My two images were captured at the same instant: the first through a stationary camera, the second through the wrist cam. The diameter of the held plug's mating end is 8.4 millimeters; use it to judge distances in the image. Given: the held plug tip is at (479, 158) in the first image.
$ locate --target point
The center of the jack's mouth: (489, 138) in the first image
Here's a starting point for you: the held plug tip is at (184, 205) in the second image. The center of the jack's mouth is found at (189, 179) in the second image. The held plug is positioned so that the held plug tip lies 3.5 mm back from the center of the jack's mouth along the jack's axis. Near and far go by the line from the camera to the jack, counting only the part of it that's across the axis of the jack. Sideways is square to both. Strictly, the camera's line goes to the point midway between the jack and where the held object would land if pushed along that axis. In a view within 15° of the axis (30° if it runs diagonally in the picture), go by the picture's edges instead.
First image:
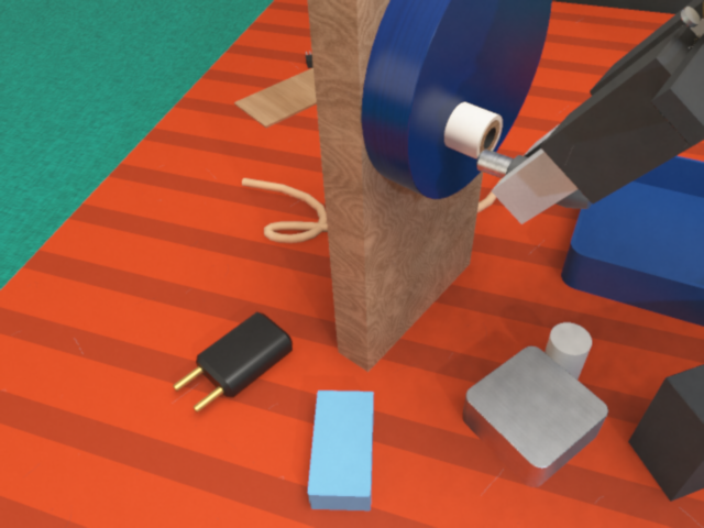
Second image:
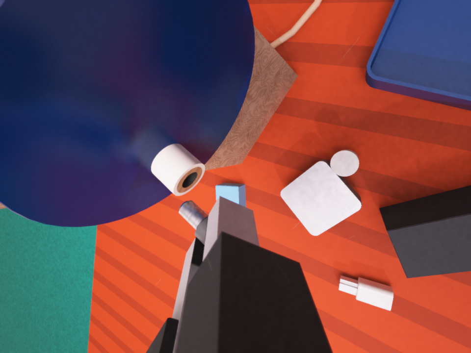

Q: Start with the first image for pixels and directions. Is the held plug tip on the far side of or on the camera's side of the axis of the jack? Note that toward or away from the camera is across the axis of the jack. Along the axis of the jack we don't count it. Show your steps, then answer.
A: The first image: tip at (479, 158), jack at (489, 138)
The second image: tip at (184, 205), jack at (189, 179)
Let g be the gap along the axis, d the offset away from the first image's camera, and s the offset downward in the first image
s ≈ 8.5 mm
In the first image it looks -0.2 mm out along the axis: 0.93 g + 0.36 d - 0.01 s = -0.2
In the second image it looks 10.4 mm across the axis (down is positive): -0.99 d + 0.12 s = 10.4
Solving: g = 3.5 mm, d = -9.5 mm
So: camera's side
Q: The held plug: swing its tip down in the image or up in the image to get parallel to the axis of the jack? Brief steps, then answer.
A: Tip at (479, 158)
30 mm back along its center line: (554, 185)
If it were straight, that would be at (552, 189)
The difference has a component of 5.1 px up in the image
At about 2.89 px/mm, that's 5.1 / 2.89 = 1.8 mm
Its tail end leans asin(1.8 / 30) = 3° that way, so its tip points down in the image
So: up
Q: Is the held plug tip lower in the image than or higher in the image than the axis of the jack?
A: lower
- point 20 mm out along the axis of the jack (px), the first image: (536, 156)
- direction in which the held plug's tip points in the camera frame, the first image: [-0.80, -0.39, 0.46]
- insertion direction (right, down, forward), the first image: [-0.77, -0.44, 0.46]
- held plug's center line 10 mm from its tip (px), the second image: (198, 219)
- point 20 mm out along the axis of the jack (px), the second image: (221, 209)
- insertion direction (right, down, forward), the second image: [-0.73, -0.61, 0.30]
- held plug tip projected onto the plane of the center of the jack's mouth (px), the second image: (179, 200)
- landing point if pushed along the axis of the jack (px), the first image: (472, 155)
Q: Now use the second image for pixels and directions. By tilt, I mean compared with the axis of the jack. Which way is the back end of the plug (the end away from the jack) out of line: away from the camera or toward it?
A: Toward it
